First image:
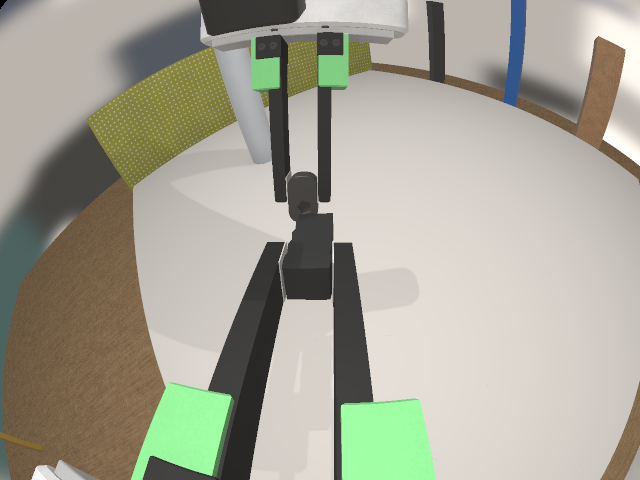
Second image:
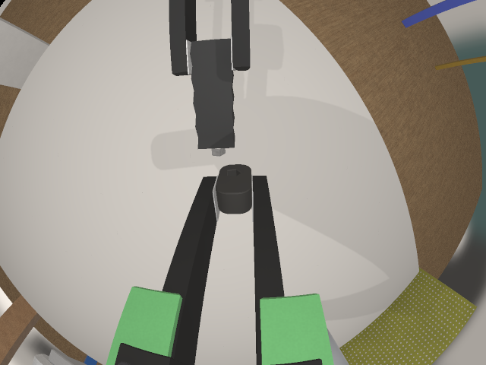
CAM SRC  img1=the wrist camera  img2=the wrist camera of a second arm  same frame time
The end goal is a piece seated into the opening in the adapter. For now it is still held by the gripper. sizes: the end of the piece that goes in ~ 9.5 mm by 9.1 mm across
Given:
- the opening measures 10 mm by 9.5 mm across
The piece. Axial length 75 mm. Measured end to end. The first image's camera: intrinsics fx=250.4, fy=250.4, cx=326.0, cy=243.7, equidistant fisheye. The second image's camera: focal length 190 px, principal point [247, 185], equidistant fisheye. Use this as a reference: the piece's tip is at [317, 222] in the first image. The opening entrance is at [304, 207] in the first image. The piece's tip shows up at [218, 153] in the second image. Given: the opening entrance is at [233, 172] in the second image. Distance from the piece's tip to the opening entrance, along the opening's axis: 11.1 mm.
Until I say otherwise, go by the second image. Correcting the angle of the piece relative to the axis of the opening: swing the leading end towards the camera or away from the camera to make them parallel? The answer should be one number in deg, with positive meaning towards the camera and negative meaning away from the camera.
1
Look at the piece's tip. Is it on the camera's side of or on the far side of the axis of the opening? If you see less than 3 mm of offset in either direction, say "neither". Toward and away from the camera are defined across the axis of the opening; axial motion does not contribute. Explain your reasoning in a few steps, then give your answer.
The second image: leading end at [218, 153], opening at [233, 172]
The first image: leading end at [317, 222], opening at [304, 207]
Let g be the gap along the axis, d the offset away from the second image's camera, and s the offset to the right in the second image
s ≈ -9.2 mm
In the second image it looks 13.8 mm out along the axis: 0.87 g + 0.49 d + 0.02 s = 13.8
In the first image it looks 8.0 mm out along the axis: 0.36 g + 0.85 d + 0.38 s = 8.0
Solving: g = 11.1 mm, d = 8.8 mm
Answer: far side
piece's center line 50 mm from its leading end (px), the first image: [311, 257]
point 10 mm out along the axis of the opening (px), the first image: [303, 212]
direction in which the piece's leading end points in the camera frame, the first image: [0.03, -0.47, 0.88]
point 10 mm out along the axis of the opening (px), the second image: [232, 159]
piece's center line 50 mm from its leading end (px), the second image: [214, 80]
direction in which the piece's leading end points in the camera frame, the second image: [0.00, 0.83, 0.56]
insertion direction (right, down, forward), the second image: [0.02, 0.83, 0.55]
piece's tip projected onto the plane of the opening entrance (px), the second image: [219, 167]
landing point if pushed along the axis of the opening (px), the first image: [318, 216]
